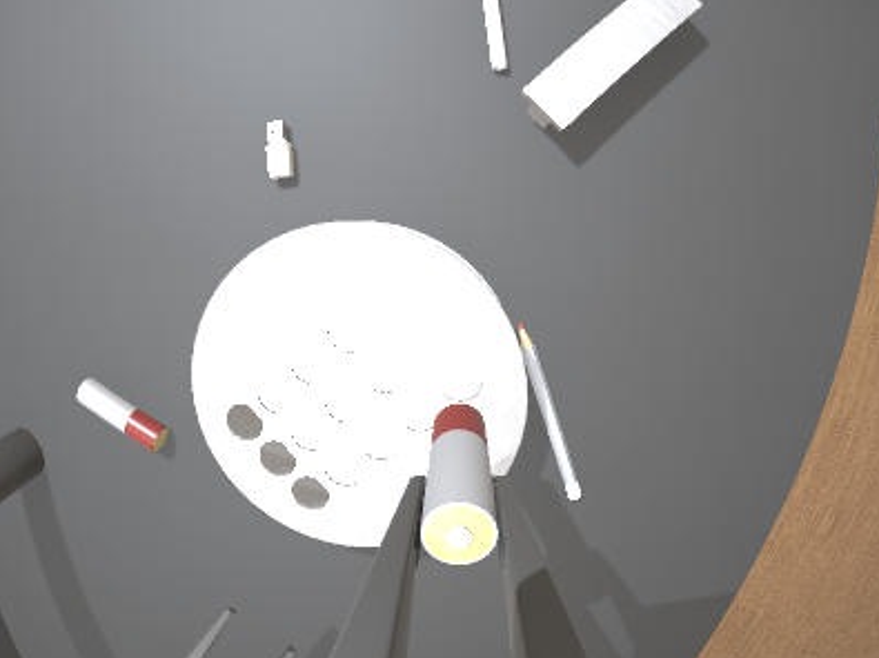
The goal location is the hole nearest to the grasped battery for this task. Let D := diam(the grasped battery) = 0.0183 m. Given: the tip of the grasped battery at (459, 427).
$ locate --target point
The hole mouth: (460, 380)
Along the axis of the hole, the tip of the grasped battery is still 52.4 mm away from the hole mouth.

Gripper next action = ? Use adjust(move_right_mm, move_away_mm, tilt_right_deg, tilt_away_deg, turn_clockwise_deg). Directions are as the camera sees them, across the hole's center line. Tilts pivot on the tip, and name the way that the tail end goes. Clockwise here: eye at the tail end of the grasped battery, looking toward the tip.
adjust(0.7, -0.1, 0, 0, 0)
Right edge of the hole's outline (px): (483, 380)
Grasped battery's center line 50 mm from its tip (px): (459, 502)
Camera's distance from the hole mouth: 22.5 cm
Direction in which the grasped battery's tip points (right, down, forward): [0.00, -0.26, 0.97]
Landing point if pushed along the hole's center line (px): (459, 381)
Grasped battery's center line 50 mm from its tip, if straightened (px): (459, 502)
